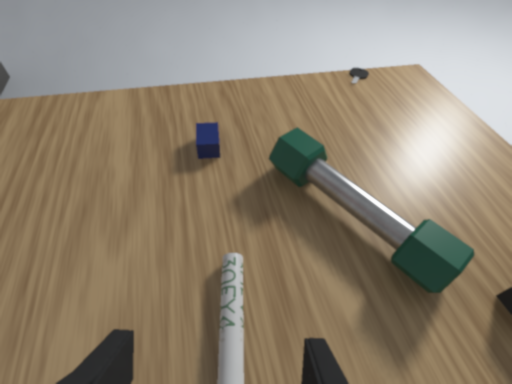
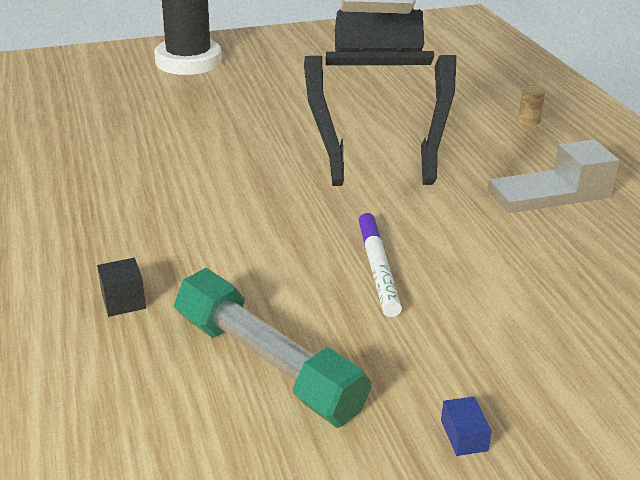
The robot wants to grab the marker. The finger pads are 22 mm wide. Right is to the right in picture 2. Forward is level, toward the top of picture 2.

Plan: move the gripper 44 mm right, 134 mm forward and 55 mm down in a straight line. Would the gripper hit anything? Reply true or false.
false
